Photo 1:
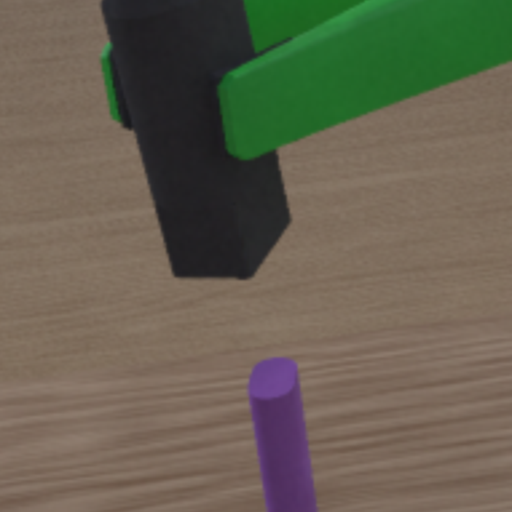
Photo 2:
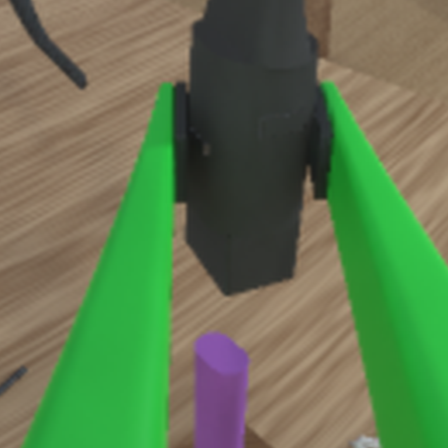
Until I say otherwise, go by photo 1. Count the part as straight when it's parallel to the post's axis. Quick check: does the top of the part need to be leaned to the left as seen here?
No.
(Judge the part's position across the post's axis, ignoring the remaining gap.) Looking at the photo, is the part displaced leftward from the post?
Yes
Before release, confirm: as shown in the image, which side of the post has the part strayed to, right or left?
Left
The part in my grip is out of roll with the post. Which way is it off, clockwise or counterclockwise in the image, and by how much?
Clockwise, by 14.0°.
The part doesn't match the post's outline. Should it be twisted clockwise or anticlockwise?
anticlockwise
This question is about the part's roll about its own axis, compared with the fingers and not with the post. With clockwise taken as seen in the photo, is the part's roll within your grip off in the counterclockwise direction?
Yes
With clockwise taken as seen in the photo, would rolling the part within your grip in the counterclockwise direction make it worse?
Yes
